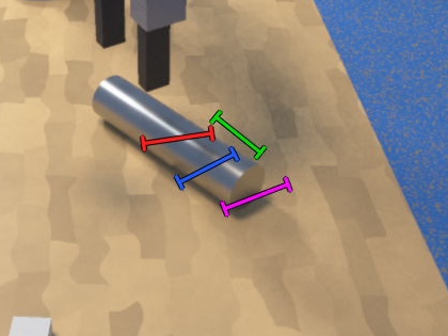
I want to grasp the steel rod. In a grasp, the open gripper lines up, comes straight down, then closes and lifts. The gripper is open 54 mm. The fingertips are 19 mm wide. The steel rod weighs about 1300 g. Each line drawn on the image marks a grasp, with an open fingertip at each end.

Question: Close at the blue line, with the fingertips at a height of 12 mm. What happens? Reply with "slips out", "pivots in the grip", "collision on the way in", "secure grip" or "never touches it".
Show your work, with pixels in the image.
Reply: Open fingertips: (179, 182) and (234, 154)
Way in: clear.
The fingers overlap it by 25 mm from their tips.
Width at the pads: 38 mm
Once gripped, the pads press on it about 5° from head-on.
Weight: about 1300 g
Center of mass: (174, 138), 36 mm horizontally from the middle of where it's gripped
That's more twist than the pads can resist.
Answer: pivots in the grip
